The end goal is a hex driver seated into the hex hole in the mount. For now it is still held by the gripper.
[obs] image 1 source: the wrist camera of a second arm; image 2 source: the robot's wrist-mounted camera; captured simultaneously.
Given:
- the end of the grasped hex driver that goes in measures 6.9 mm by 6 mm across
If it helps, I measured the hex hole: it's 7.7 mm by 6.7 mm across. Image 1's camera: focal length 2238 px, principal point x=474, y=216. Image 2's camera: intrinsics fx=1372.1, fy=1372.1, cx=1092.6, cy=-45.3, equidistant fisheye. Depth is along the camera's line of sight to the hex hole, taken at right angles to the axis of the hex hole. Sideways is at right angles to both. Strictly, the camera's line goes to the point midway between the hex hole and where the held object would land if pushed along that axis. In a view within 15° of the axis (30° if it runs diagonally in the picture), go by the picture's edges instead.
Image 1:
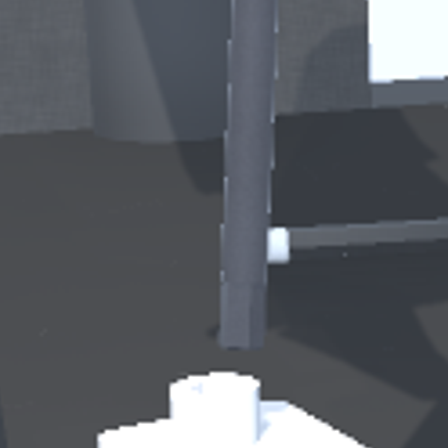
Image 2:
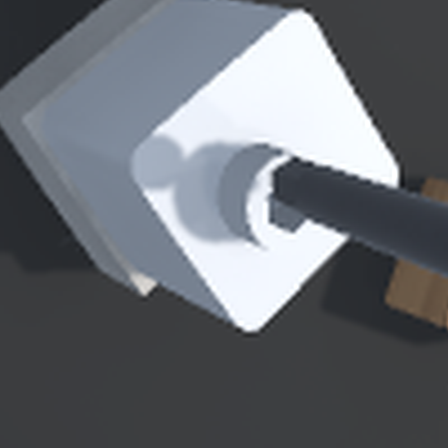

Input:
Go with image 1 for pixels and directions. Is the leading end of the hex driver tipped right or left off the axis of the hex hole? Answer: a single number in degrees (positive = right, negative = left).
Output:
-5

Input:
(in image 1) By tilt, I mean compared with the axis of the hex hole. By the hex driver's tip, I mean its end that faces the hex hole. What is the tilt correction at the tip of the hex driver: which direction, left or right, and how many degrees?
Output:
Right, 5°

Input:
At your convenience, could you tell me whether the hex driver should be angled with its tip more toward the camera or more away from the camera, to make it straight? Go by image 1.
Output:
Away

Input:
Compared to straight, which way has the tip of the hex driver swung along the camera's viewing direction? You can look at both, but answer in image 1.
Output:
Toward the camera

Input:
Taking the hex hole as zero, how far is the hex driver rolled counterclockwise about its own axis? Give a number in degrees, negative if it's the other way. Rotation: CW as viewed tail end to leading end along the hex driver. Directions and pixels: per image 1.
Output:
-7

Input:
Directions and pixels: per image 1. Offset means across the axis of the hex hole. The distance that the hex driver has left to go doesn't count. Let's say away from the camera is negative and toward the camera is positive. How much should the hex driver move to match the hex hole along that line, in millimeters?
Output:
+1.7 mm

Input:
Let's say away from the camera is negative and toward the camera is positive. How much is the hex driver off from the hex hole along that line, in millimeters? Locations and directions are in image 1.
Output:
-1.7 mm
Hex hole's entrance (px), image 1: x=214, y=386
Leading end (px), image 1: x=241, y=348
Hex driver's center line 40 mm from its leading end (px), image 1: x=252, y=80
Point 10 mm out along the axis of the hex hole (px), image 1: x=210, y=322
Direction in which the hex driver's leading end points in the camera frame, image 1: [-0.04, 1.00, 0.04]
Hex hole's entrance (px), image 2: x=289, y=204
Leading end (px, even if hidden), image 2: x=292, y=183
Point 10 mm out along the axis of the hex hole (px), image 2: x=330, y=219
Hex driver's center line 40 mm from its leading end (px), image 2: x=428, y=233
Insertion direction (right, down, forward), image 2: [-0.90, -0.05, 0.44]
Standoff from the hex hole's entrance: 5.2 mm
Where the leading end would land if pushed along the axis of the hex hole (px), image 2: x=272, y=176
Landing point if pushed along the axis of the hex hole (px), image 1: x=243, y=381
